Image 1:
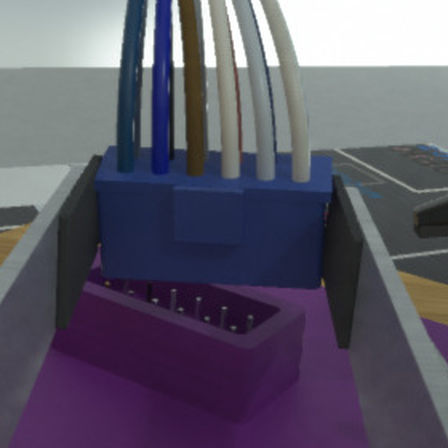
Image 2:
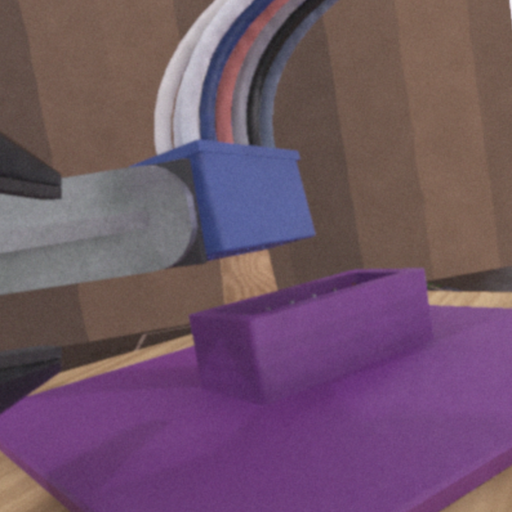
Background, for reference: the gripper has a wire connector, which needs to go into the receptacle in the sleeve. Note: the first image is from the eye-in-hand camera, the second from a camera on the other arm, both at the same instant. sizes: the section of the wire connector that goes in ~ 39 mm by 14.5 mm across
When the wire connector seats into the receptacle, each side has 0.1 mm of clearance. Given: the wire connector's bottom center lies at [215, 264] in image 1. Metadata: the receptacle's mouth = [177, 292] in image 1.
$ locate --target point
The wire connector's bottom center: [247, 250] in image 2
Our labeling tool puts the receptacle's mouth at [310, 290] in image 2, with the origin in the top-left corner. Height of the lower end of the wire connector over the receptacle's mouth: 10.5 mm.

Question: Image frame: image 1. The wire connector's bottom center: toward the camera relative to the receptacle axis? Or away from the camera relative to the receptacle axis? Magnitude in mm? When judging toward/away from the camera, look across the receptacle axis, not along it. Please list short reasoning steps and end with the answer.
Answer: Image 1: bottom at [215, 264], receptacle at [177, 292]
Image 2: bottom at [247, 250], receptacle at [310, 290]
Let g be the gap along the axis, d the offset away from image 1's camera, and s the offset to the right in image 1
s ≈ 6.6 mm
In image 1 it looks 5.5 mm out along the axis: 0.91 g + 0.42 d - 0.01 s = 5.5
In image 2 it looks -11.1 mm across the axis (right is positive): 0.95 d - 0.31 s = -11.1
Solving: g = 10.5 mm, d = -9.5 mm
Final answer: toward, 9.5 mm
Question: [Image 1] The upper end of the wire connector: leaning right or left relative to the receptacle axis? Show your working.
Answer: Bottom at [215, 264]
10 mm back along its center line: [215, 215]
If it were straight, that would be at [219, 212]
The difference has a component of 3.9 px left
At about 5.63 px/mm, that's 3.9 / 5.63 = 0.7 mm
Its upper end leans asin(0.7 / 10) = 4° that way, so its bottom points right
Final answer: left
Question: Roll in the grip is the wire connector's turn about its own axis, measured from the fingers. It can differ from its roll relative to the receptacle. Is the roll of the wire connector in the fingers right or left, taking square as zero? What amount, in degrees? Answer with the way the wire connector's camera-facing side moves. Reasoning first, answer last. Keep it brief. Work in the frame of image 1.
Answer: Across its bottom, its midline runs from [109, 258] to [322, 270]
Square in the fingers, that would run from [107, 262] to [322, 265]
So it's rolled about 5° left
Final answer: left, 5°
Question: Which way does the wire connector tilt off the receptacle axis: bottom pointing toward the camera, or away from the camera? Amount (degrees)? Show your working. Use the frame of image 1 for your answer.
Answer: Bottom at [215, 264]
10 mm back along its center line: [215, 215]
If it were straight, that would be at [219, 212]
The difference has a component of 2.3 px toward the camera
At about 1.89 px/mm, that's 2.3 / 1.89 = 1.2 mm
Its upper end leans asin(1.2 / 10) = 7° that way, so its bottom points away from the camera
Final answer: away, 7°
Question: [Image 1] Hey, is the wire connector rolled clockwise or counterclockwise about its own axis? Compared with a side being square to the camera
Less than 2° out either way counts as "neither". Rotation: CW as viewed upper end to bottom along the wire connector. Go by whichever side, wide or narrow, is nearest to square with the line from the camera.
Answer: clockwise
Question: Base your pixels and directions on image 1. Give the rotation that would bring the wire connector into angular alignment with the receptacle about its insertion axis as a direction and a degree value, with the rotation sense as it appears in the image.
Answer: clockwise 27 deg
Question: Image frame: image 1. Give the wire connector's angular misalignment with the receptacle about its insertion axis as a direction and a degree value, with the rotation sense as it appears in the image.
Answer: anticlockwise 27 deg
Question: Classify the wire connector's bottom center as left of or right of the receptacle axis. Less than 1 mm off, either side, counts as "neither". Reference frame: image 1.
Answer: right
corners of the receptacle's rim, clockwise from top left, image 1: [74, 276], [122, 255], [283, 309], [242, 336]
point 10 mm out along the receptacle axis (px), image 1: [180, 245]
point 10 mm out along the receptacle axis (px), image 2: [302, 243]
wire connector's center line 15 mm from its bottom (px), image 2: [228, 178]
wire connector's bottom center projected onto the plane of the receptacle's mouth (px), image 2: [256, 302]
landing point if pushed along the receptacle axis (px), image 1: [211, 316]
